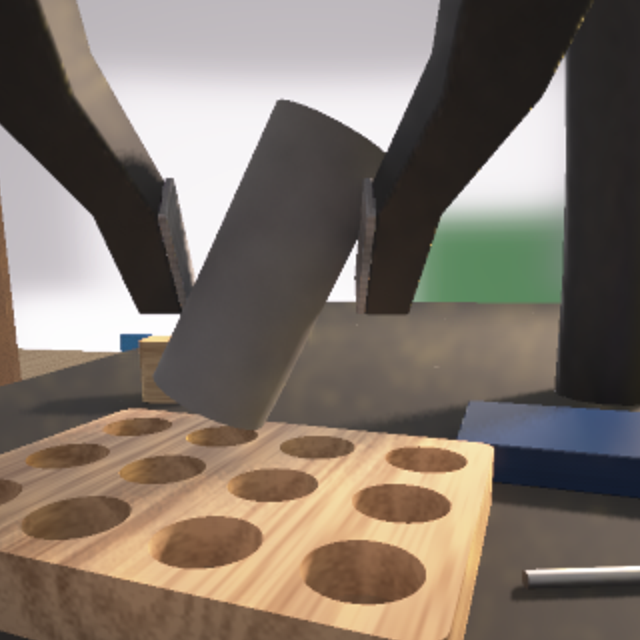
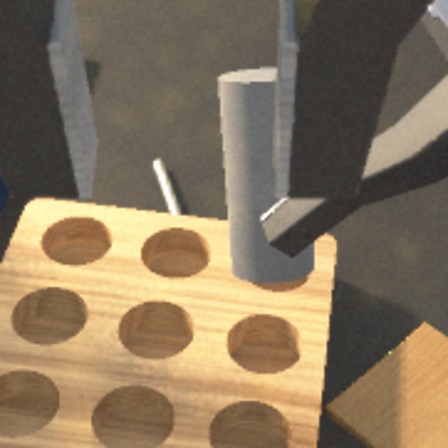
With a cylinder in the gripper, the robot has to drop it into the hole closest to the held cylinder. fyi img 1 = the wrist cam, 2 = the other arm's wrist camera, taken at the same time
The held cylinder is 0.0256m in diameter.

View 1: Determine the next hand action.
Tilt the cylinder's top 26 degrees left and 6 degrees away from the camera, pivoting on its bottom. Shift the cylinder 2 mm left and 2 mm away from the camera. Then guide it straight in.
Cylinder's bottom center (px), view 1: [210, 399]
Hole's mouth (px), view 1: [206, 540]
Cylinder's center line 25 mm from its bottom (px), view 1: [260, 293]
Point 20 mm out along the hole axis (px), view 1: [202, 456]
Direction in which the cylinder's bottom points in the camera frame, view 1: [-0.45, 0.87, 0.21]
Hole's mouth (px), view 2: [264, 343]
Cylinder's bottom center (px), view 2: [273, 268]
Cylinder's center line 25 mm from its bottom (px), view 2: [269, 189]
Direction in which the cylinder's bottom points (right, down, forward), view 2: [0.06, 0.92, 0.39]
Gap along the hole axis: 33 mm
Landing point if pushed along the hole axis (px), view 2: [266, 337]
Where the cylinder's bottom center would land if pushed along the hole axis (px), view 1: [216, 542]
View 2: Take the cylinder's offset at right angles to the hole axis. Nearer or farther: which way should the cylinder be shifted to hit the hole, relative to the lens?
Nearer
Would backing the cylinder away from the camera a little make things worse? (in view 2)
Yes
